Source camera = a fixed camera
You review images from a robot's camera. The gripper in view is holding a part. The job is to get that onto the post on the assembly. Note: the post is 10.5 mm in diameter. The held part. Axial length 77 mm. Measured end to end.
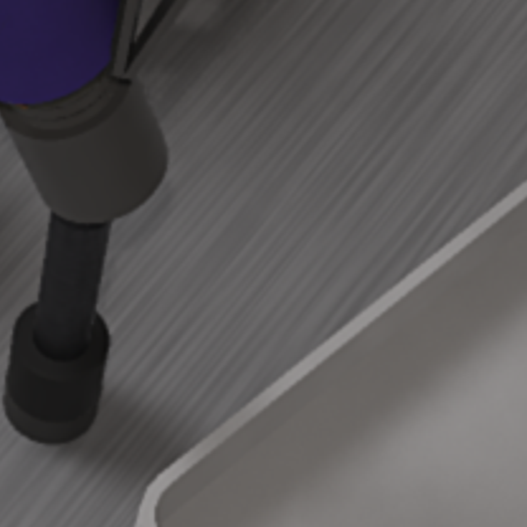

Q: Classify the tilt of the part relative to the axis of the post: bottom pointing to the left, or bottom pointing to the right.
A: right

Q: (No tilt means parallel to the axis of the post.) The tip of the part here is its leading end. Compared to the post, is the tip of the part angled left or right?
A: Right.

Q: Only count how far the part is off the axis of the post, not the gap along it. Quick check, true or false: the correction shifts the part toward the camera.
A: False

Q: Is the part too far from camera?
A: No

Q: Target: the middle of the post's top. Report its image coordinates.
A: (83, 204)

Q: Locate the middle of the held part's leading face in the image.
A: (102, 167)

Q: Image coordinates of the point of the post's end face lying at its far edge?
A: (87, 179)

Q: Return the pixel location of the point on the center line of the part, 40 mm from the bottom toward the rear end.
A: (32, 12)

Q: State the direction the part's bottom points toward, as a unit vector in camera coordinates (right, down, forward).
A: [0.32, 0.48, 0.81]

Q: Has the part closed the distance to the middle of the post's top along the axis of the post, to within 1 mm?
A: no

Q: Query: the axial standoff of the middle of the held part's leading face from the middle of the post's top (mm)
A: 15 mm

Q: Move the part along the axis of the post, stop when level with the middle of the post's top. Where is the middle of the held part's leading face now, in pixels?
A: (93, 218)
